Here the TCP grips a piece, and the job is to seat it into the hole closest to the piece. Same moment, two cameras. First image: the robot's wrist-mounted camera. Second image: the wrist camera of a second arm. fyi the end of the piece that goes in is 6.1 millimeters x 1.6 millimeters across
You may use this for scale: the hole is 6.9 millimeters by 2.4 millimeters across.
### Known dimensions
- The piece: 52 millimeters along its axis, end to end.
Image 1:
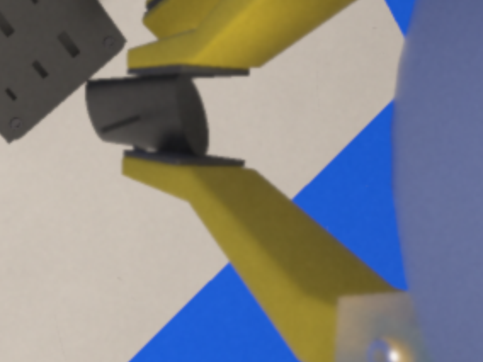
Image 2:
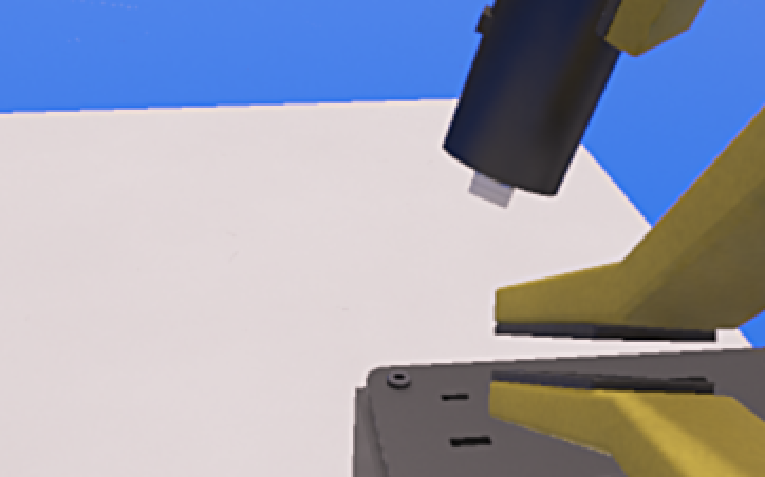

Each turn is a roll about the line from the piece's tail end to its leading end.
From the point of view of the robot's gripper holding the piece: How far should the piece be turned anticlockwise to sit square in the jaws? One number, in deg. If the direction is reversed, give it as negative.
-20
